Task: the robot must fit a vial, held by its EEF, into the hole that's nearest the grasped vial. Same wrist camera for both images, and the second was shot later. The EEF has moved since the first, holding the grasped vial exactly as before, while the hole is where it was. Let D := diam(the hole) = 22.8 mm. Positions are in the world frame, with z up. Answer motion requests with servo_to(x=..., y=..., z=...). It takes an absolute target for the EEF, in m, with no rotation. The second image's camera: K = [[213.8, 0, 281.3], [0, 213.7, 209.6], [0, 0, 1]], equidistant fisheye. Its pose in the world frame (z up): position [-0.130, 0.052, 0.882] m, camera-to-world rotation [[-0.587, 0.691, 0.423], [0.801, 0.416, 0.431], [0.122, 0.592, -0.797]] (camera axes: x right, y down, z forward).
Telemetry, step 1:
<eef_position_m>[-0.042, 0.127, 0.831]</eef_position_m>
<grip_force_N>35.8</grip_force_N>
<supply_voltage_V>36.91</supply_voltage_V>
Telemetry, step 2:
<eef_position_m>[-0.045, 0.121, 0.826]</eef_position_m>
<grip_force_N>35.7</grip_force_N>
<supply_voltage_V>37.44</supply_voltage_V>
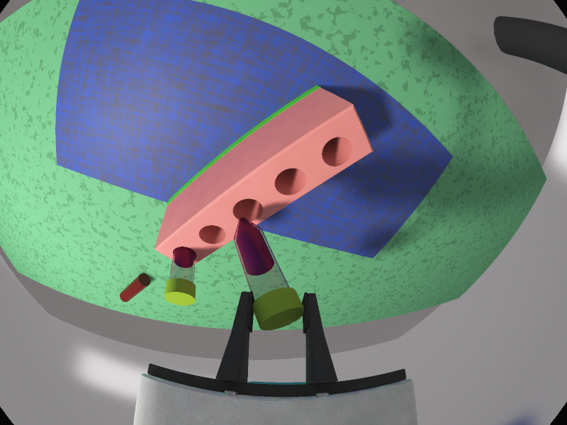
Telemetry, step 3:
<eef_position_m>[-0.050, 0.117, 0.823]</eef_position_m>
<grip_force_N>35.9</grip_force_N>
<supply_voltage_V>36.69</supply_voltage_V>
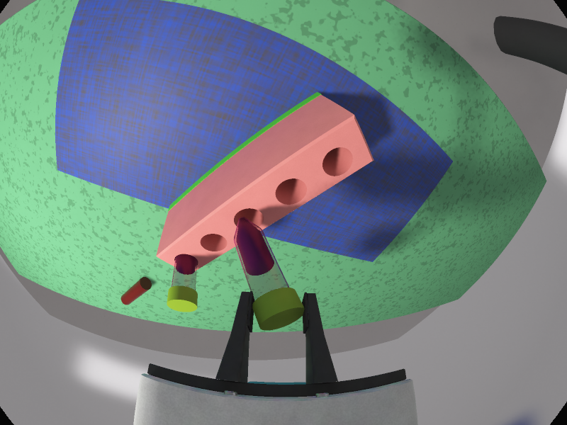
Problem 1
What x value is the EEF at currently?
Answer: -0.050
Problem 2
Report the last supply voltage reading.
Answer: 36.69 V
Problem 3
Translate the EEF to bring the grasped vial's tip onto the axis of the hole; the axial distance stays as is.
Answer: servo_to(x=-0.051, y=0.122, z=0.823)
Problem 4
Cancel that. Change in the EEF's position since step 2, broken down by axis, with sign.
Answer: [-0.005, -0.004, -0.003]
